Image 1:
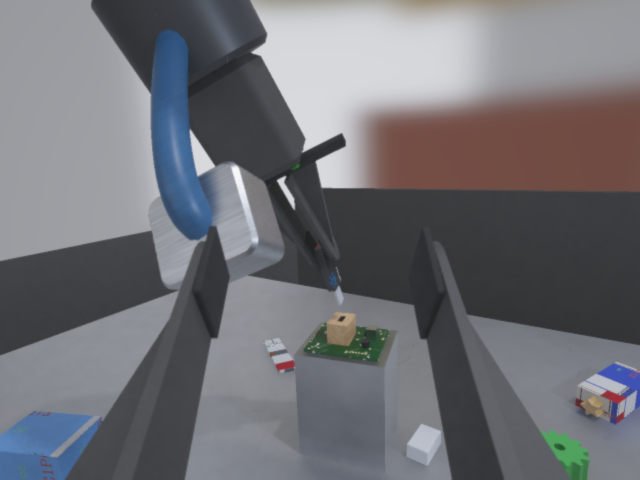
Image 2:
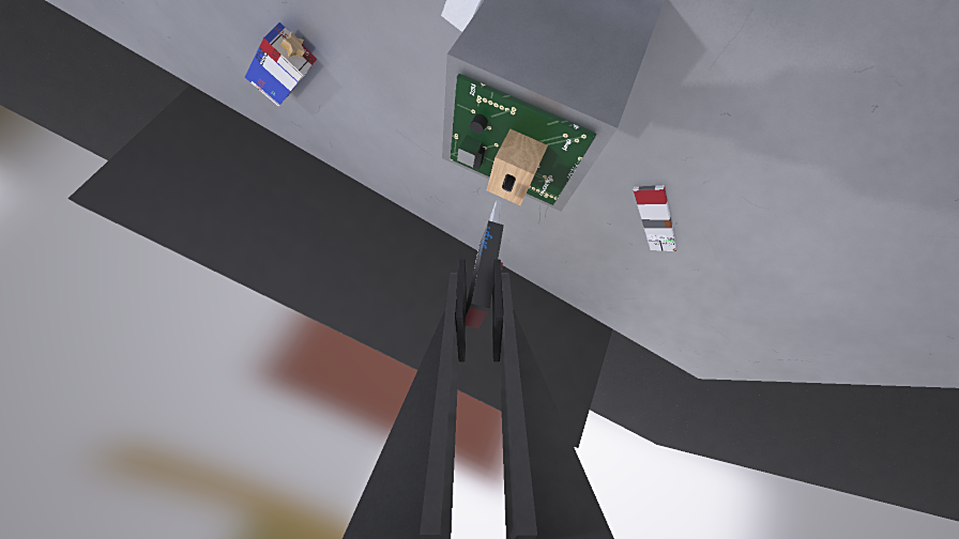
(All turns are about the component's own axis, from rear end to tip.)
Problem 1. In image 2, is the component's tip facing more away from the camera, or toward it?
away
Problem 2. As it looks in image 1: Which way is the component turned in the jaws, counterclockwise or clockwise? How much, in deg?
14° clockwise
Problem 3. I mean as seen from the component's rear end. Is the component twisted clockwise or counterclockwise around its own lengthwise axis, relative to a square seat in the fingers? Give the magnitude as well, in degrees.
14° clockwise
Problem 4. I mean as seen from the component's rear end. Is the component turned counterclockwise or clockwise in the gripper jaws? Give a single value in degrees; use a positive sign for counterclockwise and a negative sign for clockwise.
-14
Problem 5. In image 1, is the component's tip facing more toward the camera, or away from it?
away
